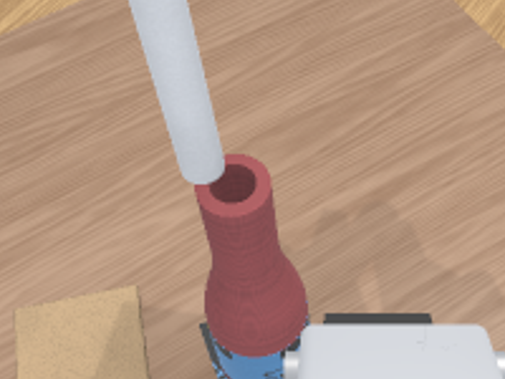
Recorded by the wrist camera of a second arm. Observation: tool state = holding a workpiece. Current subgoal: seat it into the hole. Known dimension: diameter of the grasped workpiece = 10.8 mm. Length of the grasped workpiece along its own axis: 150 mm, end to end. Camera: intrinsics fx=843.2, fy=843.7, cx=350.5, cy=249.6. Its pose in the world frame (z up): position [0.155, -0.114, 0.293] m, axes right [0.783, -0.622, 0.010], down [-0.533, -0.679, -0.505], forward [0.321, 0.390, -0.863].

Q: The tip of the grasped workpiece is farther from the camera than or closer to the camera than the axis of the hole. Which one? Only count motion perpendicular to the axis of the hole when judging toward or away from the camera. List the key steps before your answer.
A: Tip at (203, 166), hole at (232, 183)
Gap along the axis ≈ 1.7 mm
Pushed straight in, it lands at (204, 171)
Its miss has a component of 18.0 px farther from the camera
Scale that way ≈ 3.35 px/mm
Offset = 18.0 / 3.35 = 5.4 mm
=> Farther

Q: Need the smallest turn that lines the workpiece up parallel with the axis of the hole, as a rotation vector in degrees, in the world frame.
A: [4, 0, 0]

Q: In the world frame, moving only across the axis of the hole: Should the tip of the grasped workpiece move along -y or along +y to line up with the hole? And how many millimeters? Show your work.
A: Move right ≈ 6.1 mm, along [0.91, -0.41, 0.00]
Move farther from the camera ≈ -5.4 mm, along [0.41, 0.91, 0.00]
y: 6.1 × -0.41 + -5.4 × 0.91 = -7.4 mm
=> -y, 7.4 mm

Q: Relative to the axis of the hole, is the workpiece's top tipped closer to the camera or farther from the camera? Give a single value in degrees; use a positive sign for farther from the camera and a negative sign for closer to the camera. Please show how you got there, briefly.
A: If it were straight, the workpiece would be seen about 37° from end-on
It's seen about 41° from end-on
Its top leans 41 - 37 = 4° farther from the camera, so its tip points closer to the camera
=> 4

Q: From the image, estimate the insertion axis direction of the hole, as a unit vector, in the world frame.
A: [0.00, 0.00, -1.00]

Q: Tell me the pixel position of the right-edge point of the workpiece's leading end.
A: (224, 162)

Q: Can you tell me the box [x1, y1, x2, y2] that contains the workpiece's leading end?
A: [180, 149, 225, 184]

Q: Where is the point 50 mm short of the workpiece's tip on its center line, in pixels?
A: (158, 2)

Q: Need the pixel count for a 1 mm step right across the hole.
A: 4.2

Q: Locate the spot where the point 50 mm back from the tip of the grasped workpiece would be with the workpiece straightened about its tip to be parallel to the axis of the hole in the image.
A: (165, 12)
